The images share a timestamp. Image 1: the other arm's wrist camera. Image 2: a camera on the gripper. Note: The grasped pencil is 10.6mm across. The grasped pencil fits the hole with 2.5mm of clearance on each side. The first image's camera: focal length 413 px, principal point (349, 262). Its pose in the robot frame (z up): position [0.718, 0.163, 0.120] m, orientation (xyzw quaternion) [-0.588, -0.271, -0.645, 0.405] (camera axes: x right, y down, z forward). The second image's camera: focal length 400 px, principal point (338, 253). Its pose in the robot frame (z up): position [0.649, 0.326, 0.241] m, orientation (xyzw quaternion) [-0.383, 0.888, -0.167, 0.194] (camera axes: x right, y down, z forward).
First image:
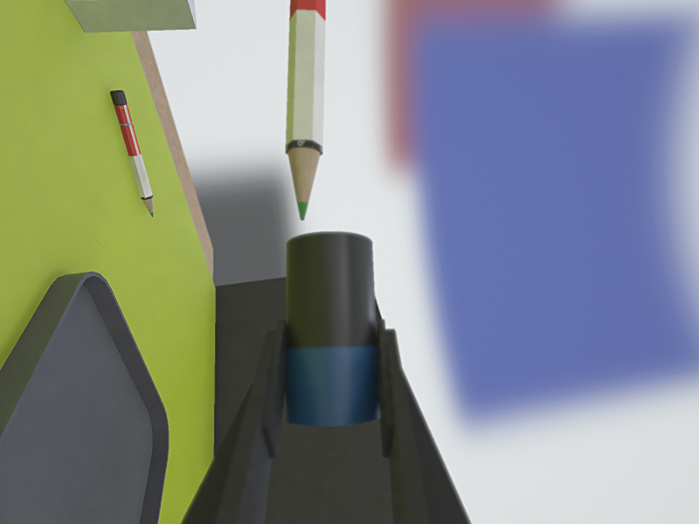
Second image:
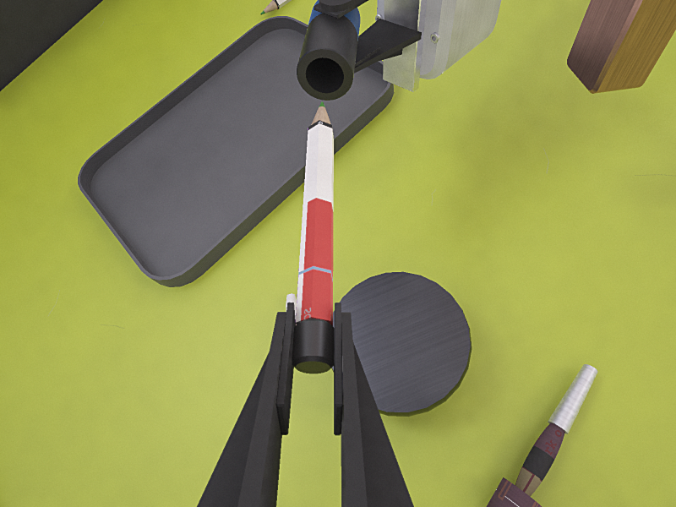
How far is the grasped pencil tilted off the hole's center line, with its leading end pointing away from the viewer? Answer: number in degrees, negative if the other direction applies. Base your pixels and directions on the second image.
4.0

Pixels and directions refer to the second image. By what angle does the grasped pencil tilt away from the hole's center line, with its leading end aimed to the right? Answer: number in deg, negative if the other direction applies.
-5.0

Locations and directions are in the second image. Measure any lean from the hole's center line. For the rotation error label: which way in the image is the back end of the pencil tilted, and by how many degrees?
Right, 5.0°

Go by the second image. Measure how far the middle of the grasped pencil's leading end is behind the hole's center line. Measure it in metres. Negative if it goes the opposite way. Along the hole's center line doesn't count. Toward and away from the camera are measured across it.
0.0075

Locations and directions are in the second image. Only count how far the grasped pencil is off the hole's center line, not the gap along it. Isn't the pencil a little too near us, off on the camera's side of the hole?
No
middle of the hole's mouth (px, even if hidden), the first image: (329, 243)
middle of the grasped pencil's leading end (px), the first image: (302, 219)
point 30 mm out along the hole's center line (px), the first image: (327, 141)
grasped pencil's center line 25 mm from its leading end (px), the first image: (304, 133)
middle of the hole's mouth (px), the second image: (324, 76)
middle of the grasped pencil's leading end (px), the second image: (322, 103)
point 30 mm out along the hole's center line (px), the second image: (315, 124)
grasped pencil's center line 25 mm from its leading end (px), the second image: (320, 141)
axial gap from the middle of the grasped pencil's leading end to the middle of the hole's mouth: 0.0071 m
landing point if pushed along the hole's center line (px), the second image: (324, 92)
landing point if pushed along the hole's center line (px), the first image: (302, 244)

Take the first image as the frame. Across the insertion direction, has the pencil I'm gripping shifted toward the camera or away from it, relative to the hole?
It has shifted away from the camera.

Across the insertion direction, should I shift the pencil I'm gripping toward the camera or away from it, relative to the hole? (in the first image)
I should shift it toward the camera.
